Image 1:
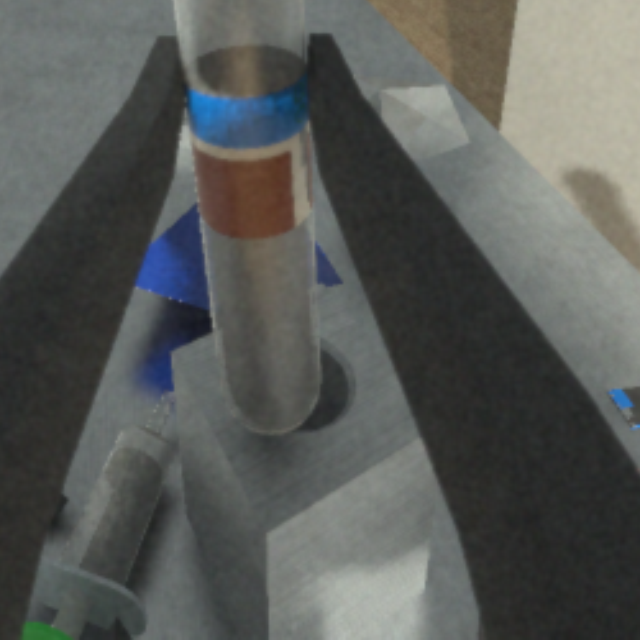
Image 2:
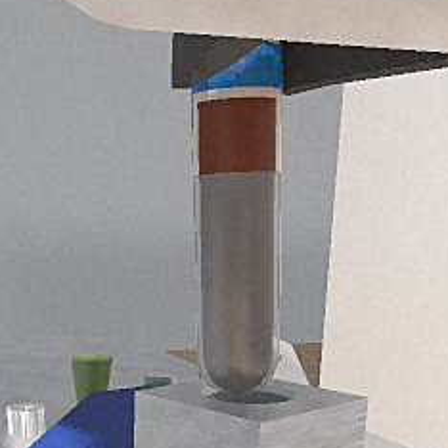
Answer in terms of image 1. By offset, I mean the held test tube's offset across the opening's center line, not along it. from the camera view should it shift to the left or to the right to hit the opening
to the right
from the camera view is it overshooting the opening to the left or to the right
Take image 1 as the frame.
to the left
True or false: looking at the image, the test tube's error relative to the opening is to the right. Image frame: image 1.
False
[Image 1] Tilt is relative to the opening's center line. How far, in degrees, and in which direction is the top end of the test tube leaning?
3° to the left
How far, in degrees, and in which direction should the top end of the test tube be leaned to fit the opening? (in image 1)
3° to the right
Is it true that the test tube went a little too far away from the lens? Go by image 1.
No
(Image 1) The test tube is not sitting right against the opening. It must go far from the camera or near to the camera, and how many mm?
Far from the camera, by 12.2 mm.
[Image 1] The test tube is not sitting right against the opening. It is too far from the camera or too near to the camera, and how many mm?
Too near to the camera, by 12.2 mm.
